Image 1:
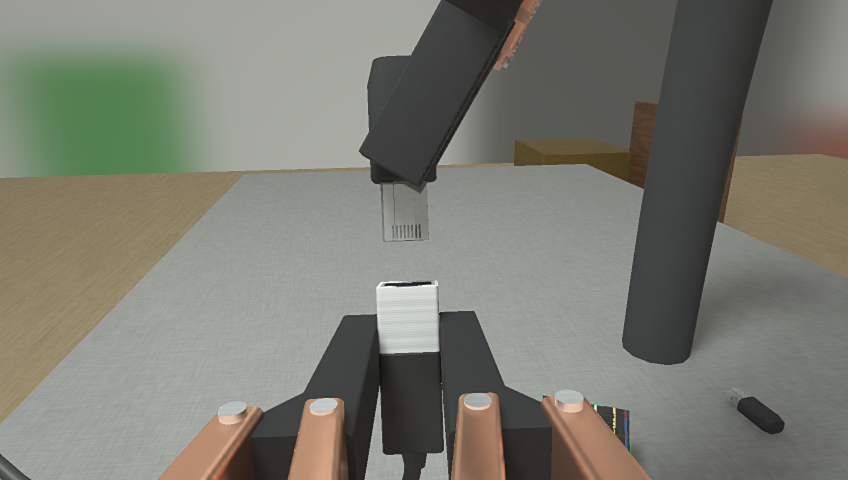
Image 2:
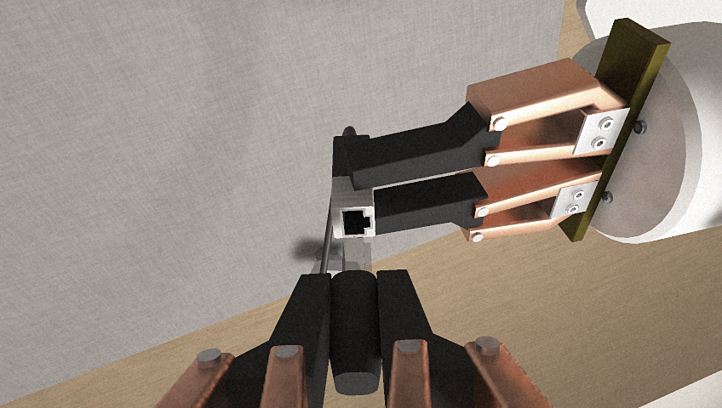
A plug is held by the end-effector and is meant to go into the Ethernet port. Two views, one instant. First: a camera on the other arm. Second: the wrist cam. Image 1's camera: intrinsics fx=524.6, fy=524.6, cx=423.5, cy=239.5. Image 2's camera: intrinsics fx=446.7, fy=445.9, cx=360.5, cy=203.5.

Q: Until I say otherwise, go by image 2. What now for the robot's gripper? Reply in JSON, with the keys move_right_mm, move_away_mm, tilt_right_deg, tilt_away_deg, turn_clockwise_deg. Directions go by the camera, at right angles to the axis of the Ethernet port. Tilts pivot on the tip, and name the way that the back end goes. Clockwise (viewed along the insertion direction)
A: {"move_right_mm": 0.0, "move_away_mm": 0.0, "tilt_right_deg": 0, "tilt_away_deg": 0, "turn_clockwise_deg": 0}
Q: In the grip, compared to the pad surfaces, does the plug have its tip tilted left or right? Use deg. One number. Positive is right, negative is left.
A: 0
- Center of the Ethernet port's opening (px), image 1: (408, 284)
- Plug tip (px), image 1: (406, 240)
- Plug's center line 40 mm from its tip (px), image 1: (400, 83)
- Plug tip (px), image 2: (354, 247)
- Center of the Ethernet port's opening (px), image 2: (353, 222)
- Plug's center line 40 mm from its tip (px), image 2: (355, 364)
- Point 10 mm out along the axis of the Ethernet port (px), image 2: (354, 244)
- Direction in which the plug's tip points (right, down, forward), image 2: [-0.02, -0.70, 0.72]
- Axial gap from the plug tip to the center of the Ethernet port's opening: 11 mm
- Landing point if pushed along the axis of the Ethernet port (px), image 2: (353, 222)
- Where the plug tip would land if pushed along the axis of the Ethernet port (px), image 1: (408, 284)
